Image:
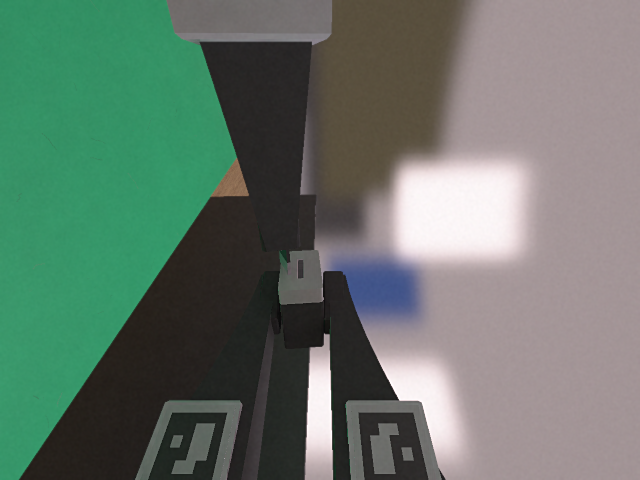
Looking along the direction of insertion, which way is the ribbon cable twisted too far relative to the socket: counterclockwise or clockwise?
counterclockwise
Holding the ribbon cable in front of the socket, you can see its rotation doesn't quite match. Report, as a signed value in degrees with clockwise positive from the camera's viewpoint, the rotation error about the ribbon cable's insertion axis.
-18.8 degrees
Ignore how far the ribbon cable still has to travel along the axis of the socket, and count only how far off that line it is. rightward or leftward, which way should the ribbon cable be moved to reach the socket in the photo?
rightward
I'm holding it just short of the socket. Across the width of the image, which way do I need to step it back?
To the right.
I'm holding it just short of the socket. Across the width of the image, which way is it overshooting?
To the left.
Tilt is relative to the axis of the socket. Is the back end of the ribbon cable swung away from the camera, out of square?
Yes
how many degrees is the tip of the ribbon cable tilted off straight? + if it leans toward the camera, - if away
+5.7°
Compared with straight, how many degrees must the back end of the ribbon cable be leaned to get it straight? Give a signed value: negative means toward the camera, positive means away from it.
-5.7°
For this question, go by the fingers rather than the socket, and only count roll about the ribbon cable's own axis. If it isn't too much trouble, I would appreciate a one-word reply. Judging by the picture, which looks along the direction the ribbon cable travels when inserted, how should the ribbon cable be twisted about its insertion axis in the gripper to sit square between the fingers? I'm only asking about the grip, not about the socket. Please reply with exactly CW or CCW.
CW
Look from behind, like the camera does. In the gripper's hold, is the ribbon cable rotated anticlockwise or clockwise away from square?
It's rotated anticlockwise by 12.0 degrees.
